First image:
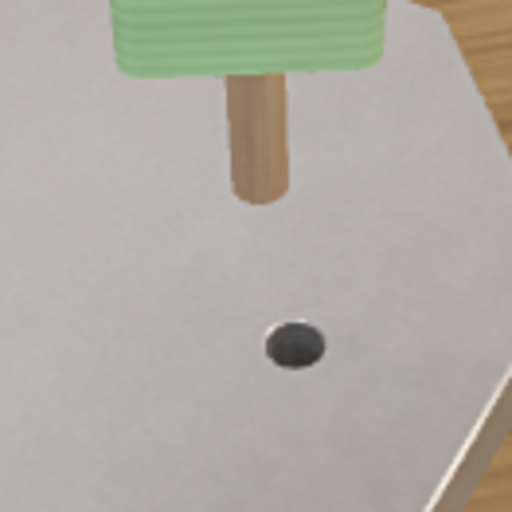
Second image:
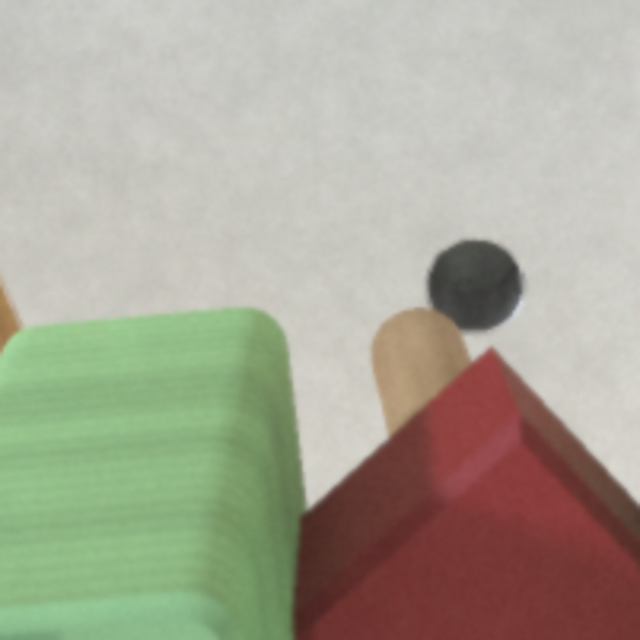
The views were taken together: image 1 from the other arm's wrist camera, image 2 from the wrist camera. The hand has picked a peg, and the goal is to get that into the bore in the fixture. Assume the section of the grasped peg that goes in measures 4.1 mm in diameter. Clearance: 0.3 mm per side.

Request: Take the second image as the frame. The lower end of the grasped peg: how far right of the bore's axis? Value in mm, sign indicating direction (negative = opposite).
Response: -3.1
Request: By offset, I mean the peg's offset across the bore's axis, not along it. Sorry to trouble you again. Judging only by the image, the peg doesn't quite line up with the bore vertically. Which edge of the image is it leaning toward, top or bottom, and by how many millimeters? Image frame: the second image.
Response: Top, 2.2 mm
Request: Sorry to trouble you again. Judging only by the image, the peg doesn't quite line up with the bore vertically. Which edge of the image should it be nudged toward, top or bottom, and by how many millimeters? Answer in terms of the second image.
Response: Bottom, 2.2 mm
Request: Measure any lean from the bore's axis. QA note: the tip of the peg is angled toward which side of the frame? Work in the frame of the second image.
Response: Left
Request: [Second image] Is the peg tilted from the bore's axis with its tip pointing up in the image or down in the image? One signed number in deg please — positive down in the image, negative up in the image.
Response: 1
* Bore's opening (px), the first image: (294, 343)
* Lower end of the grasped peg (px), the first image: (260, 187)
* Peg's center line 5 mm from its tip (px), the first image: (258, 132)
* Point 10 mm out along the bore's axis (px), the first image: (294, 259)
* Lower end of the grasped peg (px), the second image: (417, 353)
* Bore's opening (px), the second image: (475, 287)
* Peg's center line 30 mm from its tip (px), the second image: (487, 574)
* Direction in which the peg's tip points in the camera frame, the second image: [-0.10, -0.34, 0.94]
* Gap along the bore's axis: 21.0 mm
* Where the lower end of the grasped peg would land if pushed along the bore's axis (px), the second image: (412, 244)
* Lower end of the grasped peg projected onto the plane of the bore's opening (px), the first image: (265, 374)
